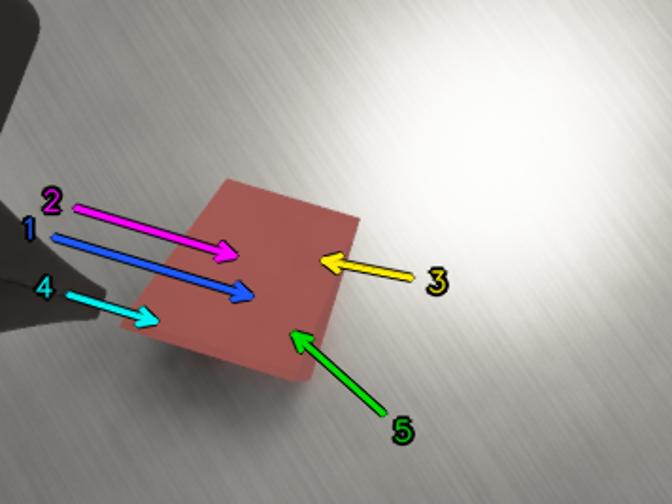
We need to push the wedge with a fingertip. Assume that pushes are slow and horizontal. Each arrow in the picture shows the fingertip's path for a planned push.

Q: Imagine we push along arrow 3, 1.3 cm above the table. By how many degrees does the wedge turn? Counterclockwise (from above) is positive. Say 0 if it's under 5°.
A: 16
